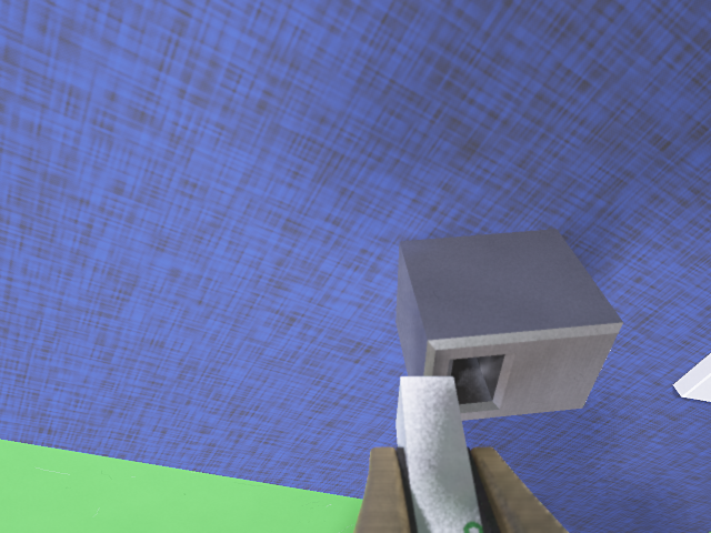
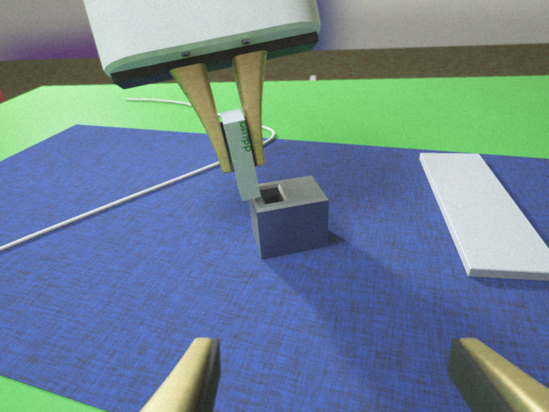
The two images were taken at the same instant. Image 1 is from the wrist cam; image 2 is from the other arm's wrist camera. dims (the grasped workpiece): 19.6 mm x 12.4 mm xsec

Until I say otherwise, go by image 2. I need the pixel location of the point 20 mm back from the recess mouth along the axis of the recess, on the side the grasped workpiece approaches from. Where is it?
[269, 166]
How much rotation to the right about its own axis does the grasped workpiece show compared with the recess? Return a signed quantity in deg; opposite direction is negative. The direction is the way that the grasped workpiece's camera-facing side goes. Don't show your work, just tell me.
-1.4
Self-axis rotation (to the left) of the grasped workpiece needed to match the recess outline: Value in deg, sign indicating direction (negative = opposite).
-1.4
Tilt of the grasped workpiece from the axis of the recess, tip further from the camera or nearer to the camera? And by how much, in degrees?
further, 1.1 degrees
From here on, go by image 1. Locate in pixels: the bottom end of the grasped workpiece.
[422, 400]
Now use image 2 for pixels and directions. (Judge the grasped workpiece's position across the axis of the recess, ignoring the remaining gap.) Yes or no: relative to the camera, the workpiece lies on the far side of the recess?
No
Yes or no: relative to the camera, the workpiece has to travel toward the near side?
No
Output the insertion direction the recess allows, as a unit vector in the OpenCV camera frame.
[0.05, 0.84, 0.54]
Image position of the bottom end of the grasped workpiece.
[249, 191]
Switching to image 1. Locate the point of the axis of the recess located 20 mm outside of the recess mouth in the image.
[501, 458]
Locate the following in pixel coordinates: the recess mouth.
[476, 386]
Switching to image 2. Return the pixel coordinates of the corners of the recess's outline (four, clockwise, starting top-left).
[259, 187], [277, 184], [284, 199], [265, 202]
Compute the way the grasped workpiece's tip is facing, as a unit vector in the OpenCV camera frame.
[0.15, 0.82, 0.56]
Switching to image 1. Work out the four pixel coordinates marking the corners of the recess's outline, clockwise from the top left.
[455, 363], [507, 358], [494, 406], [447, 411]
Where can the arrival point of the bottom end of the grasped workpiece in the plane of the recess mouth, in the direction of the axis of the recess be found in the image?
[420, 388]
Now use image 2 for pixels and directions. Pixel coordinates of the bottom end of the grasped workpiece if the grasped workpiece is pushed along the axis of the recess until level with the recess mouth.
[249, 196]
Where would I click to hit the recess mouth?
[271, 193]
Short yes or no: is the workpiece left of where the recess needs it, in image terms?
Yes
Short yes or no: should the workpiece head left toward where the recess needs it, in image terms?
No
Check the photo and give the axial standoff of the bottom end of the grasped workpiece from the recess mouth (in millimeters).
3.5 mm
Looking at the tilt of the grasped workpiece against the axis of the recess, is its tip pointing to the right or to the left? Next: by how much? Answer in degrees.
right, 5.6 degrees
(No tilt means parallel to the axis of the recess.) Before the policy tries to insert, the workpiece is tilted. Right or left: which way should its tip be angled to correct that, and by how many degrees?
Left, 5.6 degrees
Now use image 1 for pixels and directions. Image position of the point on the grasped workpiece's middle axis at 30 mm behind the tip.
[439, 526]
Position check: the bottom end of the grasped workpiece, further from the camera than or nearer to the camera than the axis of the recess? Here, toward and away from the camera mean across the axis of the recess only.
nearer
